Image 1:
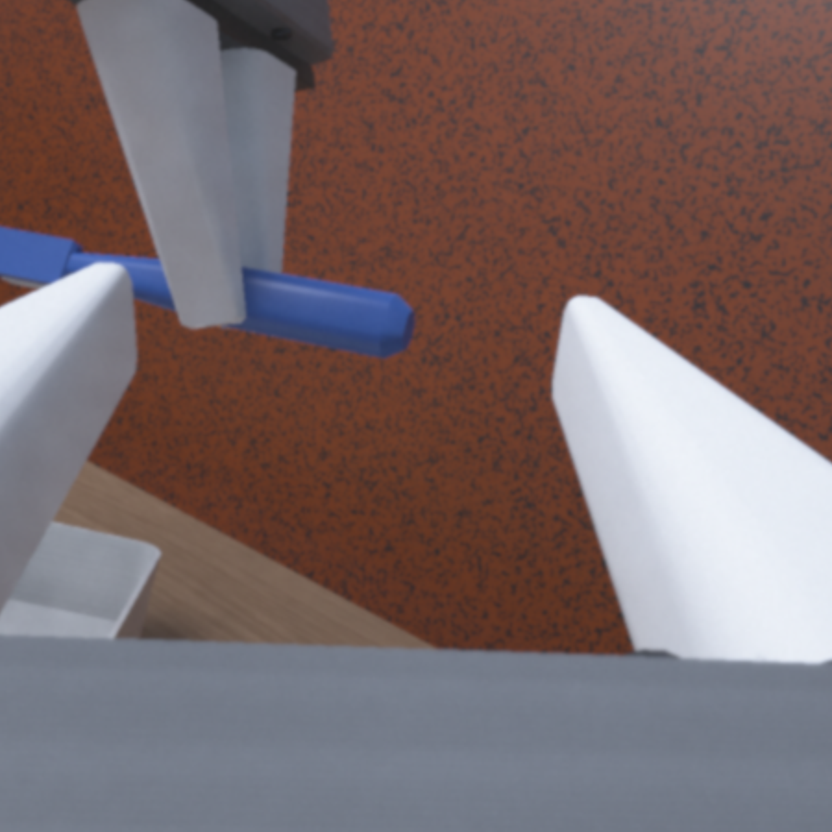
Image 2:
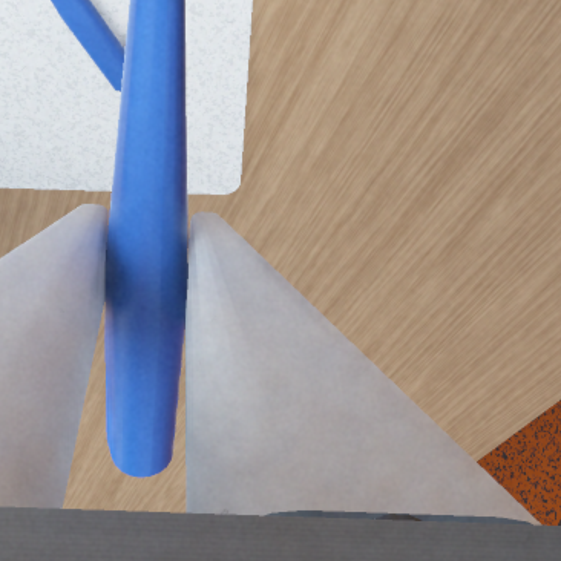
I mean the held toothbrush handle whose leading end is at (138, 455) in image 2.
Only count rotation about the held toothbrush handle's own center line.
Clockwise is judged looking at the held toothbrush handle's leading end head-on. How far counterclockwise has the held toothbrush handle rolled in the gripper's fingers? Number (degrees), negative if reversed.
-17.7

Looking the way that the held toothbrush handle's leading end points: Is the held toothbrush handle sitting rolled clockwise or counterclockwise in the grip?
counterclockwise

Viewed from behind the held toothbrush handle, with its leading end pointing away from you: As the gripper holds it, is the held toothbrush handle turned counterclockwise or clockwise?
counterclockwise
